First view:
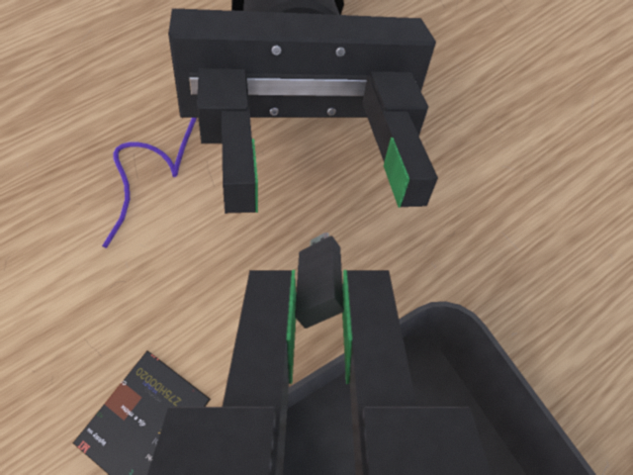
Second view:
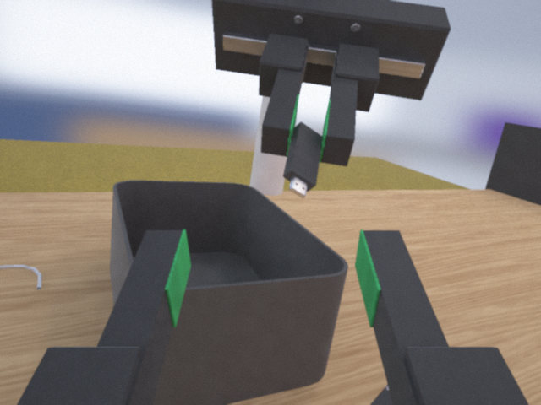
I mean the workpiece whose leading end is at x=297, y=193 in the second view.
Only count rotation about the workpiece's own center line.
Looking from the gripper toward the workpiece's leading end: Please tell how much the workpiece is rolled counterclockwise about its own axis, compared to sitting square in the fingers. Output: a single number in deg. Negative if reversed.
+31
